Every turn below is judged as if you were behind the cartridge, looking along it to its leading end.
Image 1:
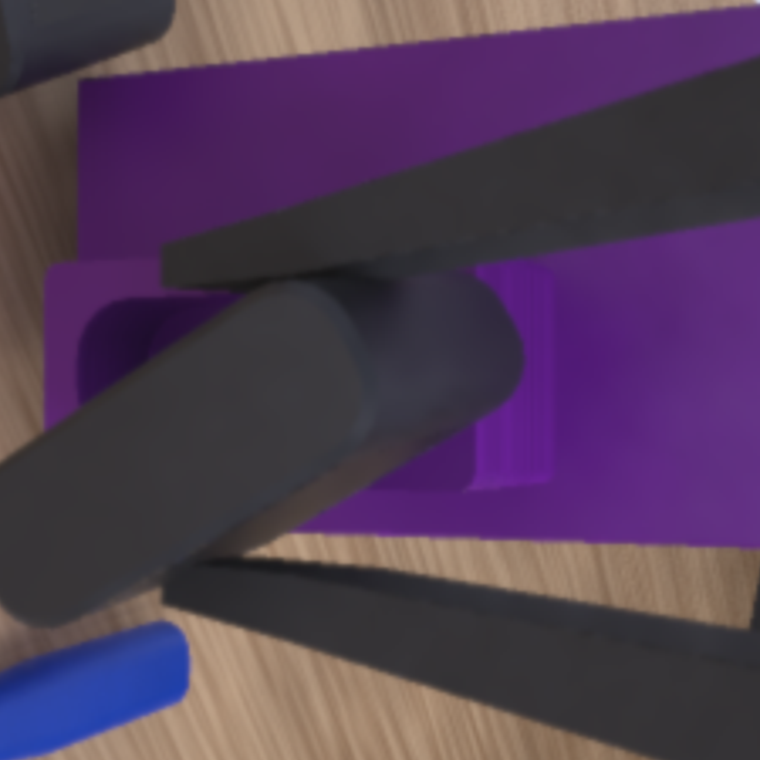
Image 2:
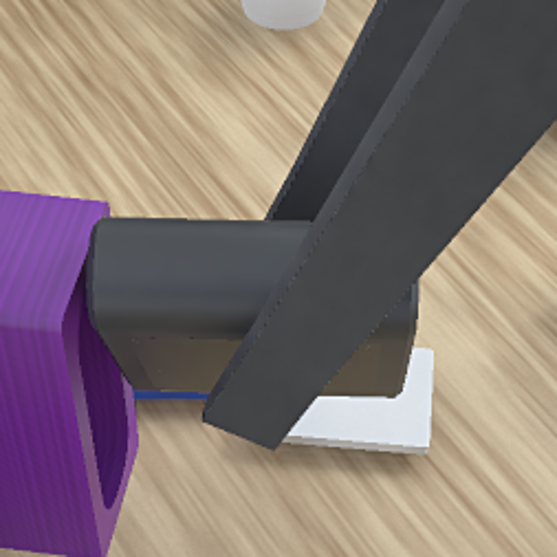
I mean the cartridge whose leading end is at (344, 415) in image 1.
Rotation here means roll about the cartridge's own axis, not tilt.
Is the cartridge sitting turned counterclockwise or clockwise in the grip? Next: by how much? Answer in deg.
Counterclockwise, 29°
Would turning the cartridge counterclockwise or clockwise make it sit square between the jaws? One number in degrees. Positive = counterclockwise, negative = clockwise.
-29
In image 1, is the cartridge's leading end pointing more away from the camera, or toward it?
Away
